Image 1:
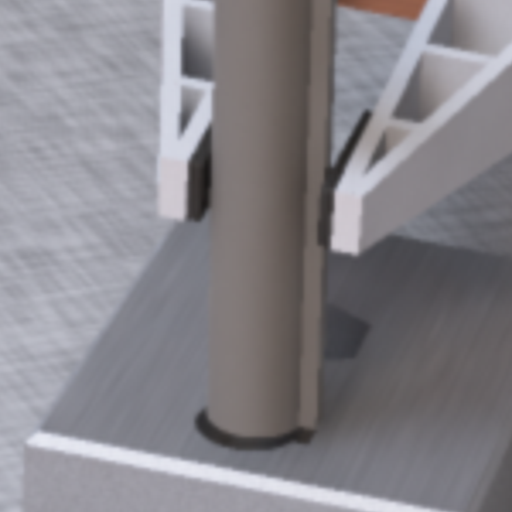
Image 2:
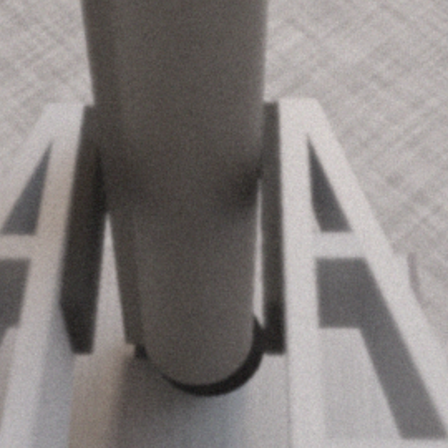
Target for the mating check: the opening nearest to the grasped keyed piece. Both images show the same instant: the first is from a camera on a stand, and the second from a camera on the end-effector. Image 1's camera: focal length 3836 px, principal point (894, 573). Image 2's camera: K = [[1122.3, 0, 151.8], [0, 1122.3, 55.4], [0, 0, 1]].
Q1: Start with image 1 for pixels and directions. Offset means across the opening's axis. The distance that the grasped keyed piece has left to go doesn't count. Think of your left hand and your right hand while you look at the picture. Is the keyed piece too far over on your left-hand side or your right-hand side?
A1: It's too far over on the right-hand side.
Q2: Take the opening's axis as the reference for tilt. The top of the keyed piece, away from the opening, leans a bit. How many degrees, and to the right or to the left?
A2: 3° to the left
